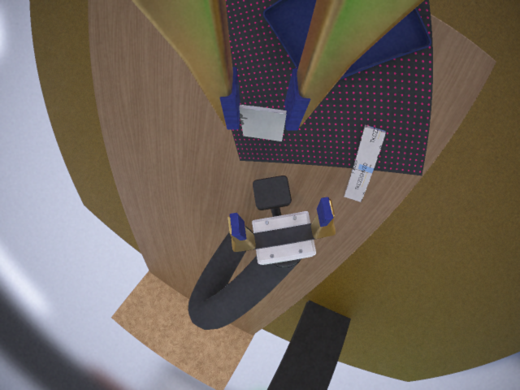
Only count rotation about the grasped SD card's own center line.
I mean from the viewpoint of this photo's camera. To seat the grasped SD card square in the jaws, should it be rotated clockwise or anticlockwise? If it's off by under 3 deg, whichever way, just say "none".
Anticlockwise
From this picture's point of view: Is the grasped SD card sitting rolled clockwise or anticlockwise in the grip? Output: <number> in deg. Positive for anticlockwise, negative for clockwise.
-10
